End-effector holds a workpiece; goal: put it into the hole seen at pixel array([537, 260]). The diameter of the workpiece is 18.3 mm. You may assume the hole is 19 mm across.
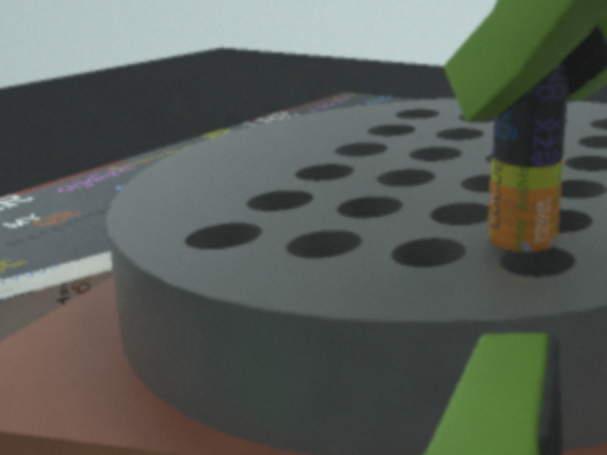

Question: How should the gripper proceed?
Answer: Tilt the workpiece's upper end 4 degrees left, pivoting on its bottom. Move the workpiece 4.0 mm right and 11.7 mm closer to the camera. Then guide it straight in.
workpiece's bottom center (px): (522, 238)
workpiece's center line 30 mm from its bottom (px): (529, 128)
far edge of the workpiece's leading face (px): (522, 225)
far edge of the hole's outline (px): (537, 245)
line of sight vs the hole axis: 66 degrees
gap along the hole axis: 1.1 mm
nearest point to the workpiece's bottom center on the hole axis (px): (537, 256)
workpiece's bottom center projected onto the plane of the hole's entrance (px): (522, 242)
